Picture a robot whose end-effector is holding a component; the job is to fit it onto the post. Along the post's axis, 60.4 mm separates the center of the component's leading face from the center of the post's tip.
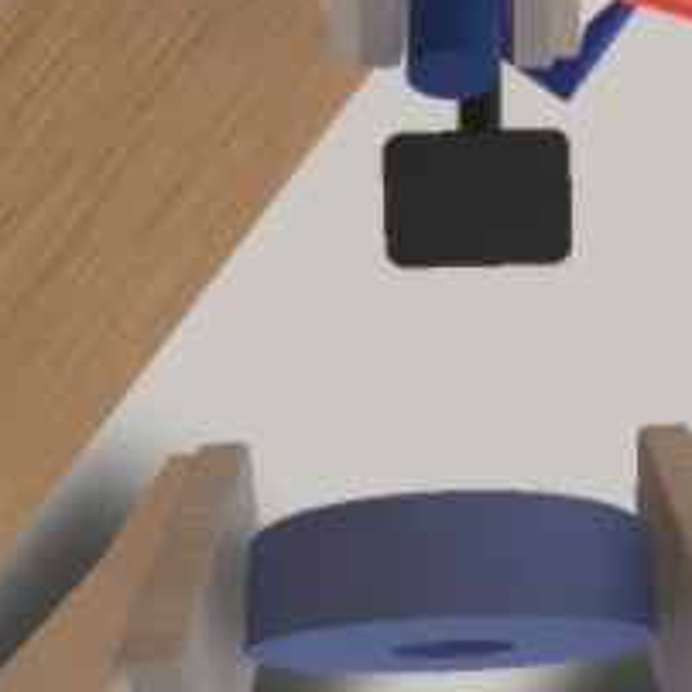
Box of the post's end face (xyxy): [405, 50, 497, 100]
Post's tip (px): (451, 76)
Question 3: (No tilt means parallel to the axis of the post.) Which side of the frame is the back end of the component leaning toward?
Right
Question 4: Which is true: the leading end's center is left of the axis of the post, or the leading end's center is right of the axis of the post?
Right
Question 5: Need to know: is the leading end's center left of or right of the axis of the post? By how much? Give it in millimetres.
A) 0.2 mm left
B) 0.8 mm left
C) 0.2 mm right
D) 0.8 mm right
D
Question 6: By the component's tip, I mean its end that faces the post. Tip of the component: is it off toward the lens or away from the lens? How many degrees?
Away from the lens, 6°
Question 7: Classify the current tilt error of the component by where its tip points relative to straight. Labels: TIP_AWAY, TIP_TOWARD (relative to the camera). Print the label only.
TIP_AWAY
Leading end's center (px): (448, 541)
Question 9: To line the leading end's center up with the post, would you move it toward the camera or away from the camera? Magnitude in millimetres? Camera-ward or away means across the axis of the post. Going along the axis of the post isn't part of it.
Toward, 3.5 mm
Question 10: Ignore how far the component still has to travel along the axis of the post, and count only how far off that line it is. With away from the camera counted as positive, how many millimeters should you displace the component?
-3.5 mm
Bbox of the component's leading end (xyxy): [251, 489, 644, 579]
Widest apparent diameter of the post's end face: 92 px
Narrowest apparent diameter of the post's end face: 49 px
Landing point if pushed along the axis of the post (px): (457, 90)
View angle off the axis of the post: 58°
